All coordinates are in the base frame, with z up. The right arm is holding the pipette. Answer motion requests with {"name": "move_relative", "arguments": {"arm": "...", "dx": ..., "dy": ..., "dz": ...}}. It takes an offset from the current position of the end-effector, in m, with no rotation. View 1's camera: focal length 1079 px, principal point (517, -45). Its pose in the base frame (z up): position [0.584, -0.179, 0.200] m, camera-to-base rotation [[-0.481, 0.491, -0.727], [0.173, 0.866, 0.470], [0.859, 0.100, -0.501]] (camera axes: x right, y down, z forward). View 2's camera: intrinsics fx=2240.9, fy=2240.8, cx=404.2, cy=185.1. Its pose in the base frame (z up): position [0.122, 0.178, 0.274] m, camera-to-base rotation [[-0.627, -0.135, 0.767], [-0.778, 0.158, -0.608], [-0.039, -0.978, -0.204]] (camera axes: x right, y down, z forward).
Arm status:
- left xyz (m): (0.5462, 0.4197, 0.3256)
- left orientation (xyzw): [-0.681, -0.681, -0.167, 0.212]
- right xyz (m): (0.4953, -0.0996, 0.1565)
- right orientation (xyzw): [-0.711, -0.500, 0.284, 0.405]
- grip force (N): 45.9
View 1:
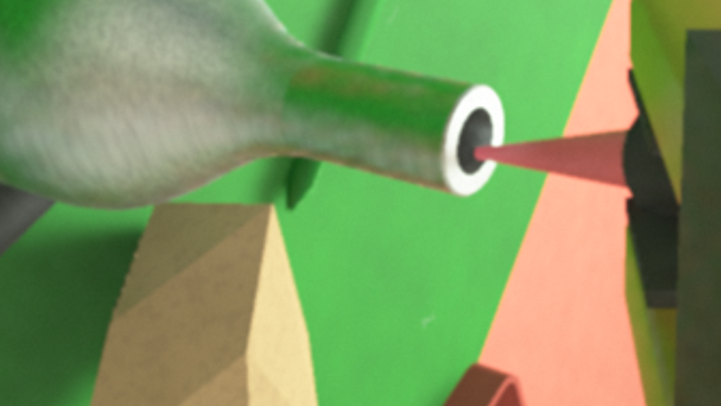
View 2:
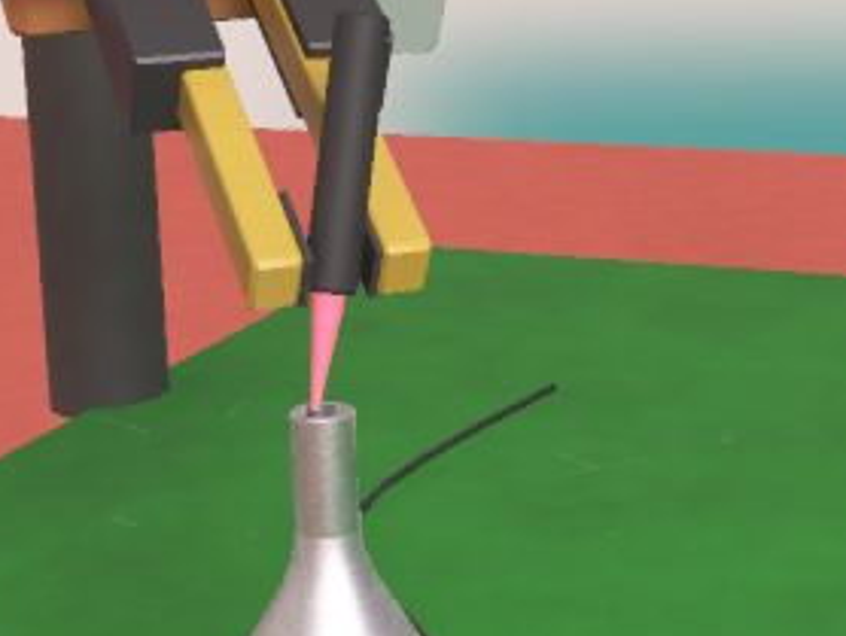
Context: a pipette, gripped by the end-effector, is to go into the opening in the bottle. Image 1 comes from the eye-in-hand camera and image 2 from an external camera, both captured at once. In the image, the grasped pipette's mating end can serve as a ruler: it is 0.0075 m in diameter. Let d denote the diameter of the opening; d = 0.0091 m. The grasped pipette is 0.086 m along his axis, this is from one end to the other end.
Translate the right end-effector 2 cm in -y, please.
{"name": "move_relative", "arguments": {"arm": "right", "dx": 0.0000, "dy": -0.0200, "dz": 0.0000}}
